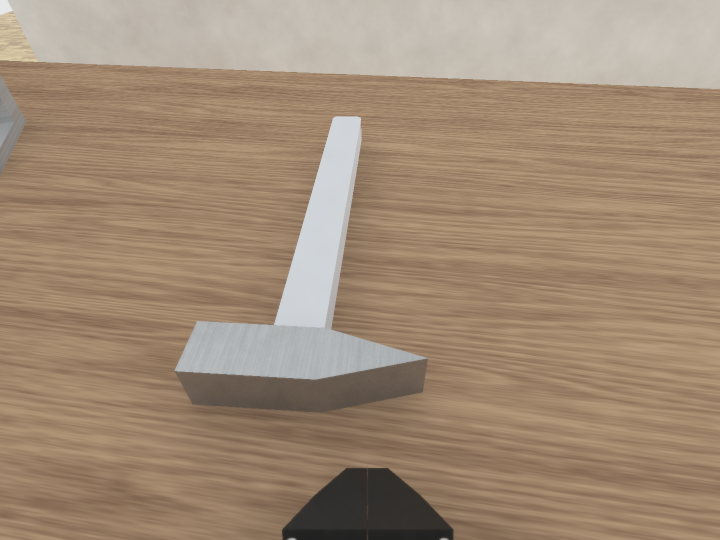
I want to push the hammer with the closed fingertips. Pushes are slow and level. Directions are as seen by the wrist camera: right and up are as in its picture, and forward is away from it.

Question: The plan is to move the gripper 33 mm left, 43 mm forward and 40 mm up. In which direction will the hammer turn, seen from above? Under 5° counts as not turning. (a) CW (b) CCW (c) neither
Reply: c

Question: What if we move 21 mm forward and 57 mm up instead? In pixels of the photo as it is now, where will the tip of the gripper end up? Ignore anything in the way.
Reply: (366, 307)
